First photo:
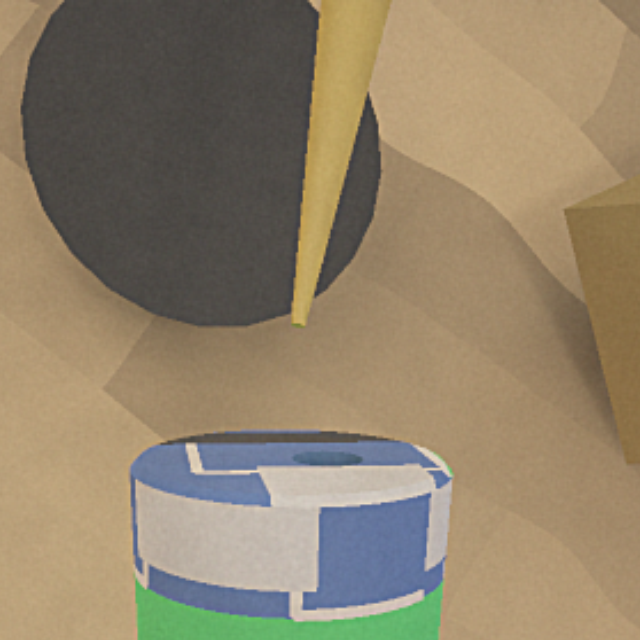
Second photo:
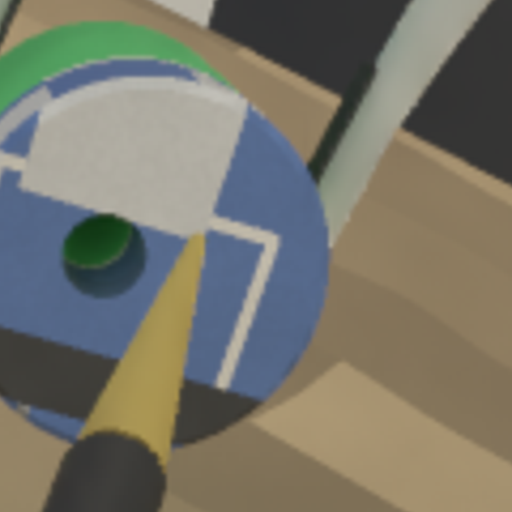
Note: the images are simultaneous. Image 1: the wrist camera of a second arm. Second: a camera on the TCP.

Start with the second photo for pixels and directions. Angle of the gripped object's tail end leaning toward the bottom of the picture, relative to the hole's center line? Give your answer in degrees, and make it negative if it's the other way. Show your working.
Tip at (197, 239)
30 mm back along its center line: (124, 447)
If it were straight, that would be at (265, 341)
The difference has a component of 113.8 px toward the bottom of the picture
At about 13.79 px/mm, that's 113.8 / 13.79 = 8.3 mm
Its tail end leans asin(8.3 / 30) = 16° that way, so its tip points toward the top of the picture
Final answer: 16
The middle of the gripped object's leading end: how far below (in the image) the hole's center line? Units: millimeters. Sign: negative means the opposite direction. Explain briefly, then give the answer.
Tip at (197, 239), hole at (104, 256)
Gap along the axis ≈ 14.2 mm
Pushed straight in, it lands at (173, 203)
Its miss has a component of 52.0 px toward the top of the picture
Scale that way ≈ 11.12 px/mm
Offset = 52.0 / 11.12 = 4.7 mm
Final answer: -4.7
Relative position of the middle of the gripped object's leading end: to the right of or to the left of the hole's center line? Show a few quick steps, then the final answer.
Tip at (197, 239), hole at (104, 256)
Gap along the axis ≈ 14.2 mm
Pushed straight in, it lands at (173, 203)
Its miss has a component of 68.5 px to the right
Scale that way ≈ 11.07 px/mm
Offset = 68.5 / 11.07 = 6.2 mm
Final answer: right
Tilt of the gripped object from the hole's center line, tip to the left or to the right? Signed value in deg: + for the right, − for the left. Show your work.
Tip at (197, 239)
30 mm back along its center line: (124, 447)
If it were straight, that would be at (265, 341)
The difference has a component of 131.2 px to the left
At about 14.23 px/mm, that's 131.2 / 14.23 = 9.2 mm
Its tail end leans asin(9.2 / 30) = 18° that way, so its tip points to the right
Final answer: 18
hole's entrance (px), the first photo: (327, 458)
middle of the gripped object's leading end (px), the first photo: (298, 325)
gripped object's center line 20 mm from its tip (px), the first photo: (335, 117)
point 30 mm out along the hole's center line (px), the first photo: (338, 145)
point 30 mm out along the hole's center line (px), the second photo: (146, 351)
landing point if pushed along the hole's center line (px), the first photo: (295, 472)
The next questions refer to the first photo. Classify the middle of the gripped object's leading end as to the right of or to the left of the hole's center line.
left
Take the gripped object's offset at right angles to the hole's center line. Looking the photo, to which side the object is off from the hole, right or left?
Left
